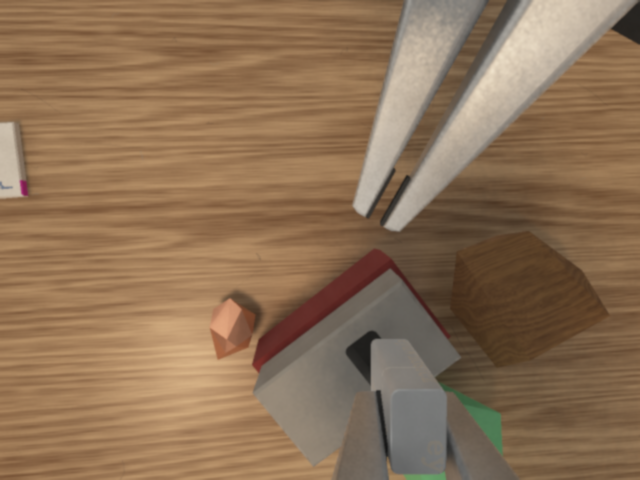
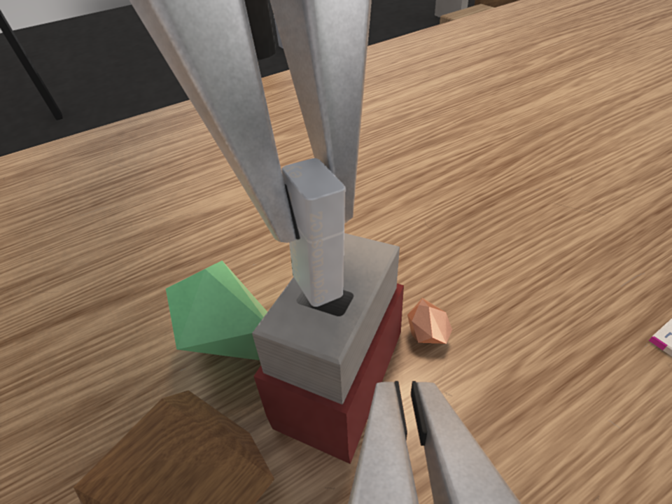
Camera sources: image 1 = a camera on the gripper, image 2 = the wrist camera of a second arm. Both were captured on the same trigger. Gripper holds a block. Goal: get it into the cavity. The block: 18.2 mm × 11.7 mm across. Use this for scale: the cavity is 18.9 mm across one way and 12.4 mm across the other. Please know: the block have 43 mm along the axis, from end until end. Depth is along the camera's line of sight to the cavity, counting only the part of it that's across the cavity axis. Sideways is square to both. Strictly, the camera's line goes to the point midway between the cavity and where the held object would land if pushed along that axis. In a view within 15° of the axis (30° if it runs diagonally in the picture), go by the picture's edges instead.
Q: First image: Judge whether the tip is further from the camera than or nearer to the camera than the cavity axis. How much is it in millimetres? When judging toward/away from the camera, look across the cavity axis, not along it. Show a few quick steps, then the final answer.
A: The first image: tip at (390, 368), cavity at (375, 361)
The second image: tip at (317, 284), cavity at (325, 298)
Let g be the gap along the axis, d the offset away from the first image's camera, and s the offset to the right in the first image
s ≈ 3.6 mm
In the first image it looks 3.3 mm out along the axis: 0.36 g + 0.93 d - 0.03 s = 3.3
In the second image it looks 5.0 mm out along the axis: 0.68 g + 0.52 d - 0.52 s = 5.0
Solving: g = 10.4 mm, d = -0.4 mm
Final answer: 0.4 mm nearer

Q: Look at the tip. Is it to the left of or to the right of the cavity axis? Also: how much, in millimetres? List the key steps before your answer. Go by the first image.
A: Tip at (390, 368), cavity at (375, 361)
Gap along the axis ≈ 10.3 mm
Pushed straight in, it lands at (385, 356)
Its miss has a component of 10.9 px to the right
Scale that way ≈ 3.06 px/mm
Offset = 10.9 / 3.06 = 3.6 mm
Final answer: 3.6 mm right

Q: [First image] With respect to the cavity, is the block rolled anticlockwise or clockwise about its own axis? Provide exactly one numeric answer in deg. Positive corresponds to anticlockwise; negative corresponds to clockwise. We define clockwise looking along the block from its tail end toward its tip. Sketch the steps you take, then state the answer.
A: Across its tip, its midline runs from (370, 368) to (409, 368)
Matched to the cavity, that would run from (374, 379) to (405, 356)
So it's rolled about 38° clockwise
Final answer: -38

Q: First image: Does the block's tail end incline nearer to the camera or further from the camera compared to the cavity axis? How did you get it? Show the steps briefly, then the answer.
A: If it were straight, the block would be seen about 23° from end-on
It's seen about 19° from end-on
Its tail end leans 23 - 19 = 4° nearer to the camera, so its tip points further from the camera
Final answer: Nearer
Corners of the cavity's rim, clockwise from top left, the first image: (342, 350), (373, 327), (407, 372), (377, 394)
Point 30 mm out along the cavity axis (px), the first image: (389, 402)
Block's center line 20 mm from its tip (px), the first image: (400, 392)
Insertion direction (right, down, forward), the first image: [-0.02, -0.10, 0.99]
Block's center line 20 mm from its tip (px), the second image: (315, 240)
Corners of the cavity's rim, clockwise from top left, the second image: (309, 280), (355, 293), (342, 318), (294, 302)
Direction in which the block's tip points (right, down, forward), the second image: [0.00, 0.73, 0.69]
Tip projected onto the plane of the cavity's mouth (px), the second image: (319, 304)
